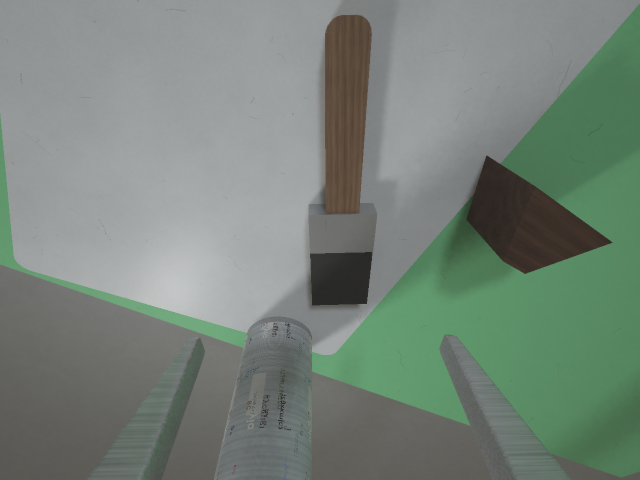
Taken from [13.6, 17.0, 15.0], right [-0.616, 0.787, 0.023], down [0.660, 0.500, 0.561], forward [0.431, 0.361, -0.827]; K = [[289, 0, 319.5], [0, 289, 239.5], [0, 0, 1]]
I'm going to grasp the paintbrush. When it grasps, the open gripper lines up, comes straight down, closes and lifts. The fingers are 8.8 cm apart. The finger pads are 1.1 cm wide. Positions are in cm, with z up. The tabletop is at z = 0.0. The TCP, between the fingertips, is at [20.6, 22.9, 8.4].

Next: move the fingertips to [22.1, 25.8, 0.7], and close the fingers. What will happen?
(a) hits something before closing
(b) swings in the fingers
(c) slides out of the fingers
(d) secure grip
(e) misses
d
